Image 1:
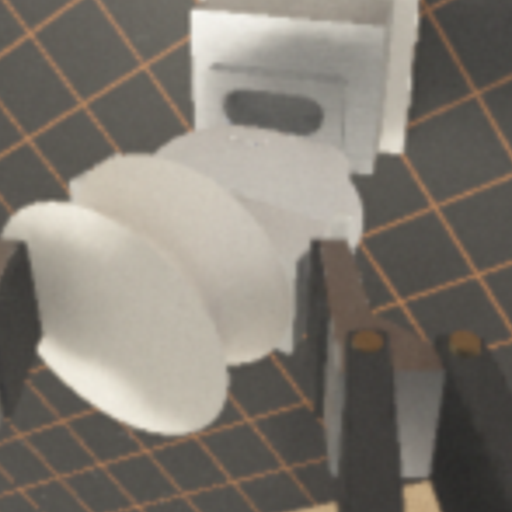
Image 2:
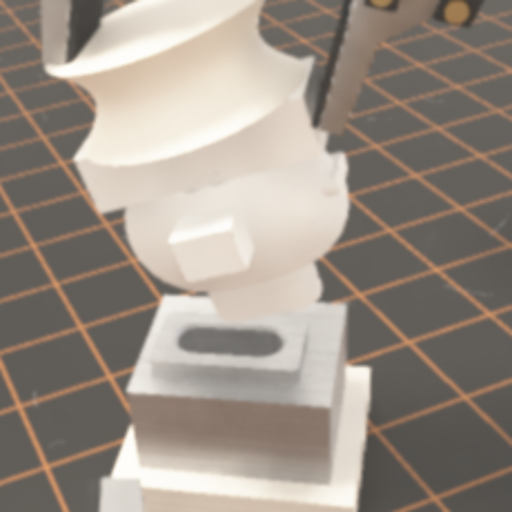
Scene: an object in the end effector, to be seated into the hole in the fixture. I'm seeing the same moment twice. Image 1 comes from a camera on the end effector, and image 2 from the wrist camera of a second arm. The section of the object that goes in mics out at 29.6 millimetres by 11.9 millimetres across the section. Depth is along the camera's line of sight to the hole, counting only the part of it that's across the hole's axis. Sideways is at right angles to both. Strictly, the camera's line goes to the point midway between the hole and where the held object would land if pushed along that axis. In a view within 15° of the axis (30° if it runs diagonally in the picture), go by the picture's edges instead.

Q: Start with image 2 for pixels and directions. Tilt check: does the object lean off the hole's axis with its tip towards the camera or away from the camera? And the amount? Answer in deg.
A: towards, 4°
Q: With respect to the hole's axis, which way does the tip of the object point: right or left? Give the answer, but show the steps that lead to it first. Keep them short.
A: Tip at [269, 304]
50 mm back along its center line: [203, 137]
If it were straight, that would be at [261, 131]
The difference has a component of 58.4 px left
At about 4.2 px/mm, that's 58.4 / 4.2 = 13.9 mm
Its tail end leans asin(13.9 / 50) = 16° that way, so its tip points right
So: right
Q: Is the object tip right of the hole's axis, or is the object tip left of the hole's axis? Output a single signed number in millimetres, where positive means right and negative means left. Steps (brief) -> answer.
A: Tip at [269, 304], hole at [229, 339]
Gap along the axis ≈ 15.9 mm
Pushed straight in, it lands at [272, 350]
Its miss has a component of 41.6 px right
Scale that way ≈ 3.59 px/mm
Offset = 41.6 / 3.59 = 11.6 mm
So: +11.6
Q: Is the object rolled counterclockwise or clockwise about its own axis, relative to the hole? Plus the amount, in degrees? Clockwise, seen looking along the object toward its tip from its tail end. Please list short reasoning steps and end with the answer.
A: Across its tip, its midline runs from [221, 313] to [319, 294]
Matched to the hole, that would run from [221, 313] to [319, 294]
So it's rolled about 0°
So: 0°
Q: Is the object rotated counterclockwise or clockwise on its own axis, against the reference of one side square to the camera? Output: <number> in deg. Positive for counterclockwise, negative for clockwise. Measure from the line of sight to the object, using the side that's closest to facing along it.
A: -21
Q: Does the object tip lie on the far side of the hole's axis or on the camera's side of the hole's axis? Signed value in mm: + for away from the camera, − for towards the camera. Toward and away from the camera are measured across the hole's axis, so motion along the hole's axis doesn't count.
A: -6.6
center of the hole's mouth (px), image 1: [271, 114]
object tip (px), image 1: [302, 157]
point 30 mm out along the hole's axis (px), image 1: [244, 162]
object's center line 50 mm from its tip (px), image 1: [196, 245]
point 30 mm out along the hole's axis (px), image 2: [222, 249]
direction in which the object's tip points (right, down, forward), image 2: [0.38, 0.78, 0.50]
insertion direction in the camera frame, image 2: [0.11, 0.78, 0.61]
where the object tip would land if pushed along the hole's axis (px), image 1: [313, 132]
